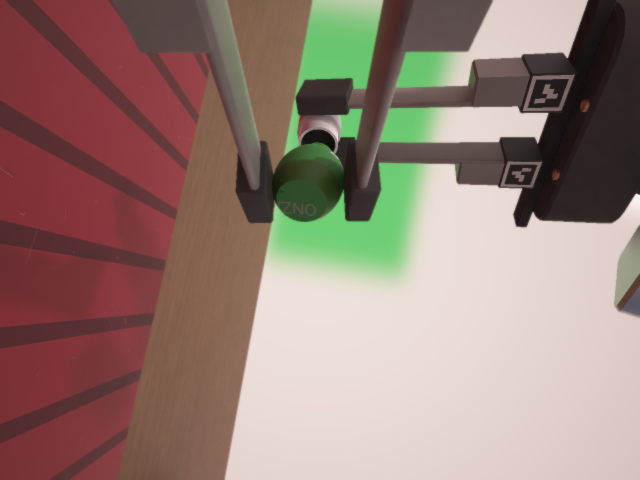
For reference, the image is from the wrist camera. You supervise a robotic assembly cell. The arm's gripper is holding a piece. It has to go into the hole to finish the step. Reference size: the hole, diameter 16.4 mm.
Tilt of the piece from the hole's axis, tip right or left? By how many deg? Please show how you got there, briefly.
Tip at (318, 157)
30 mm back along its center line: (307, 186)
If it were straight, that would be at (315, 199)
The difference has a component of 8.8 px left
At about 2.52 px/mm, that's 8.8 / 2.52 = 3.5 mm
Its rear end leans asin(3.5 / 30) = 7° that way, so its tip points right
Final answer: right, 7°
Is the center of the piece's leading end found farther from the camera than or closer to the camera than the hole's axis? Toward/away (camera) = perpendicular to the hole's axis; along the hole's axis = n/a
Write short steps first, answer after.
Tip at (318, 157), hole at (318, 145)
Gap along the axis ≈ 17.8 mm
Pushed straight in, it lands at (319, 136)
Its miss has a component of 8.5 px closer to the camera
Scale that way ≈ 1.78 px/mm
Offset = 8.5 / 1.78 = 4.8 mm
Final answer: closer
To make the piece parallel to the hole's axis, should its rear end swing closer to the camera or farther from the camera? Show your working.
If it were straight, the piece would be seen about 34° from end-on
It's seen about 24° from end-on
Its rear end leans 34 - 24 = 10° closer to the camera, so its tip points farther from the camera
Final answer: farther
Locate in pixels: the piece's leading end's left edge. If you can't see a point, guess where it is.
(303, 155)
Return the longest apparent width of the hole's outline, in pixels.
33 px
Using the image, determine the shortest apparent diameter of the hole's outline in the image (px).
28 px
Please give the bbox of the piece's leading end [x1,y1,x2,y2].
[303, 142, 332, 171]
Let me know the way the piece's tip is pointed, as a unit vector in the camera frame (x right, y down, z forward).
[0.14, -0.57, 0.81]
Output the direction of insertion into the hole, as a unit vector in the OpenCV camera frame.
[0.04, -0.73, 0.69]
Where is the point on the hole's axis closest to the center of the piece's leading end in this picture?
(316, 165)
